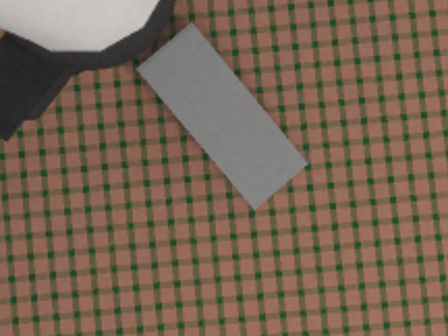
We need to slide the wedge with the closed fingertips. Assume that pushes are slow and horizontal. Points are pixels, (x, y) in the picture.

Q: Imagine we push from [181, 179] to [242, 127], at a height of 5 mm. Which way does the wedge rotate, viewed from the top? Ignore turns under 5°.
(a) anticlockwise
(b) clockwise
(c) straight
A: a
